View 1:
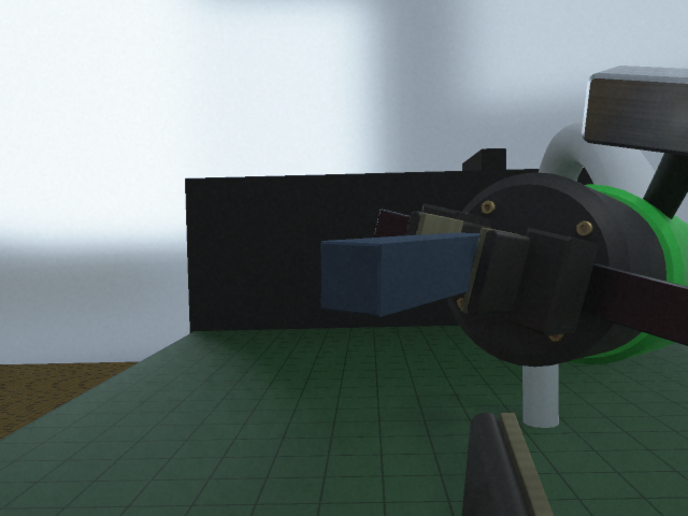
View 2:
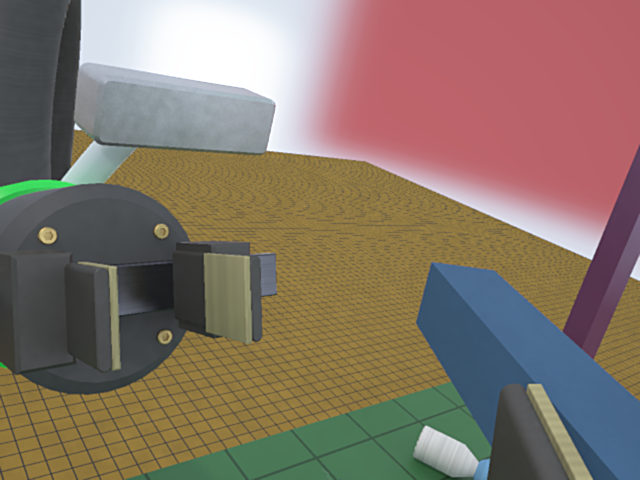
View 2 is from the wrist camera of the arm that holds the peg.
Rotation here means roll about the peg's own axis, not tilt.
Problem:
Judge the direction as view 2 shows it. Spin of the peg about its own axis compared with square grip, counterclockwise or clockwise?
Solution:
clockwise
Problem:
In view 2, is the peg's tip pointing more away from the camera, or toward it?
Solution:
away
